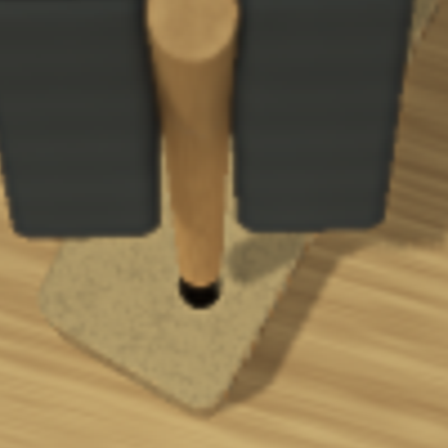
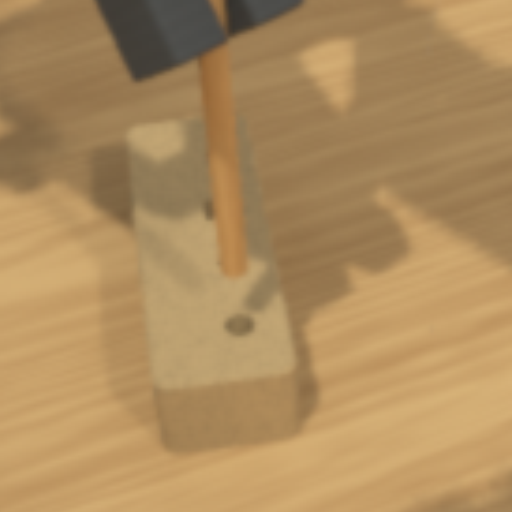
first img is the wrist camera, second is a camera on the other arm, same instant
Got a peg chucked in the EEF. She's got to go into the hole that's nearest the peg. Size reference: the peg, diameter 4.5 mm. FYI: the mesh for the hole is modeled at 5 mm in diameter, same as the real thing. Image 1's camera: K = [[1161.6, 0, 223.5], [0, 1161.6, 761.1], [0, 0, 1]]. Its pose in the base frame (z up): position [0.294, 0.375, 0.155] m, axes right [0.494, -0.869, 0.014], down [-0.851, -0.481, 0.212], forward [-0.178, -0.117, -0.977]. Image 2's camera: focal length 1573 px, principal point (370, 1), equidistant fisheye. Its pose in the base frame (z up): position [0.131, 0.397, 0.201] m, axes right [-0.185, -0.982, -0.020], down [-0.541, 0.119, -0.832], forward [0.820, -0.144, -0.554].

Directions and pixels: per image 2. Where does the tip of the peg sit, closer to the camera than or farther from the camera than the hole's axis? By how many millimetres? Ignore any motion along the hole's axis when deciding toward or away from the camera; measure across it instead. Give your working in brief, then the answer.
Tip at (234, 268), hole at (239, 325)
Gap along the axis ≈ 12.9 mm
Pushed straight in, it lands at (240, 325)
Its miss has a component of 0.3 px closer to the camera
Scale that way ≈ 4.3 px/mm
Offset = 0.3 / 4.3 = 0.1 mm
=> 0.1 mm closer
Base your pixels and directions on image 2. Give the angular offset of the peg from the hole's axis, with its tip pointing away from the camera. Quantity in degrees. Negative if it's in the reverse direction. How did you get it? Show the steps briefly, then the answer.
If it were straight, the peg would be seen about 47° from end-on
It's seen about 47° from end-on
Its back end leans 47 - 47 = 0°
=> 0
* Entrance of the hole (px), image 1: (200, 285)
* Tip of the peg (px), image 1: (200, 262)
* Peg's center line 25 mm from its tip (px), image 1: (198, 197)
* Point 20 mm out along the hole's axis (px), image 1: (199, 245)
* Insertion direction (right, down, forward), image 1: [-0.01, -0.21, 0.98]
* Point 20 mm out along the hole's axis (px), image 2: (230, 235)
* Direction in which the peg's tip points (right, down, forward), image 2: [0.02, 0.83, 0.55]
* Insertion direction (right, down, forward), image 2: [0.02, 0.83, 0.55]
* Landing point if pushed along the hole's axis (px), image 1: (200, 286)
